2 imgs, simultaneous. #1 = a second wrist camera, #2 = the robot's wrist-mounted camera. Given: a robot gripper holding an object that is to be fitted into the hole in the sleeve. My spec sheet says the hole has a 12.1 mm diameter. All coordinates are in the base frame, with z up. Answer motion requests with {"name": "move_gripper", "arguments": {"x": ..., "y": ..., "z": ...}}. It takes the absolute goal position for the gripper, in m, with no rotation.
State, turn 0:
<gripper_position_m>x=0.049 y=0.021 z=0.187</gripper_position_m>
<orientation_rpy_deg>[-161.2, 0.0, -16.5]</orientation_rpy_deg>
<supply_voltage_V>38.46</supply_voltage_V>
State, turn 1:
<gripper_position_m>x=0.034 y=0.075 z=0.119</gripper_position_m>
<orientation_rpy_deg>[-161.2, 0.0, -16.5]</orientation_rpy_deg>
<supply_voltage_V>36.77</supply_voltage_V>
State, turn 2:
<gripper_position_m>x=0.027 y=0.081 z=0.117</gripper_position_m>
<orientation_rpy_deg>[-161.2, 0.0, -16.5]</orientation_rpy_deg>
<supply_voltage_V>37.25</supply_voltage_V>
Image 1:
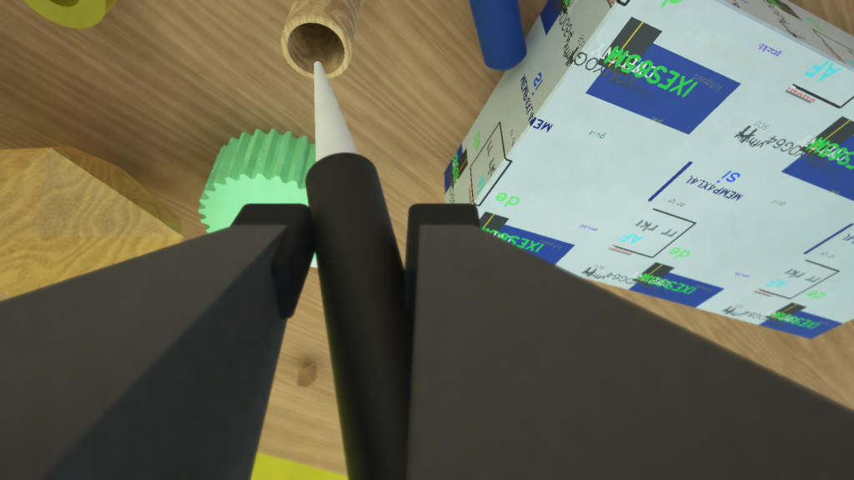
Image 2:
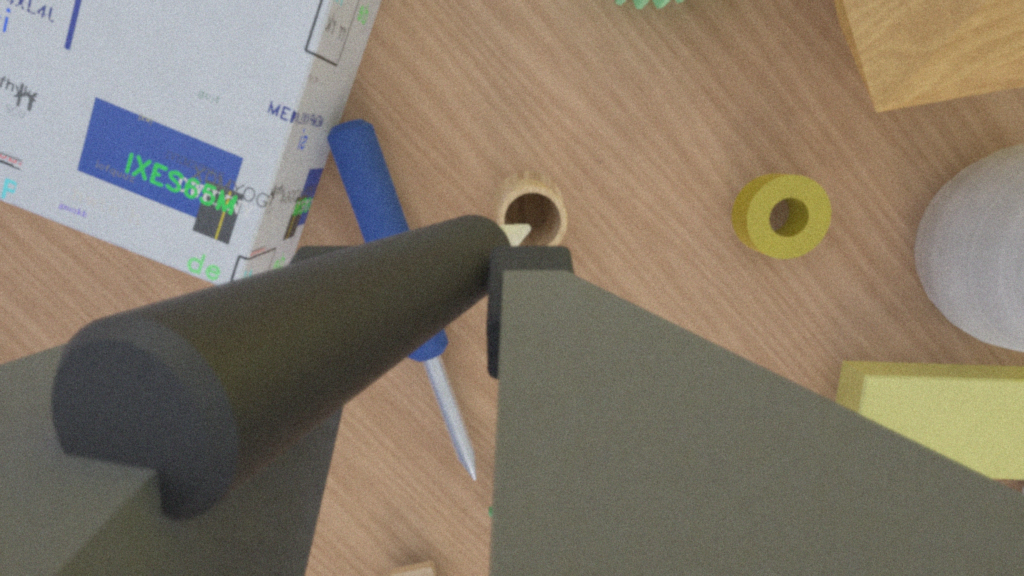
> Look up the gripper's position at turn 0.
x=0.049 y=0.021 z=0.187

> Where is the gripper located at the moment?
x=0.027 y=0.081 z=0.117

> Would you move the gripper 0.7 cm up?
{"name": "move_gripper", "arguments": {"x": 0.027, "y": 0.081, "z": 0.124}}
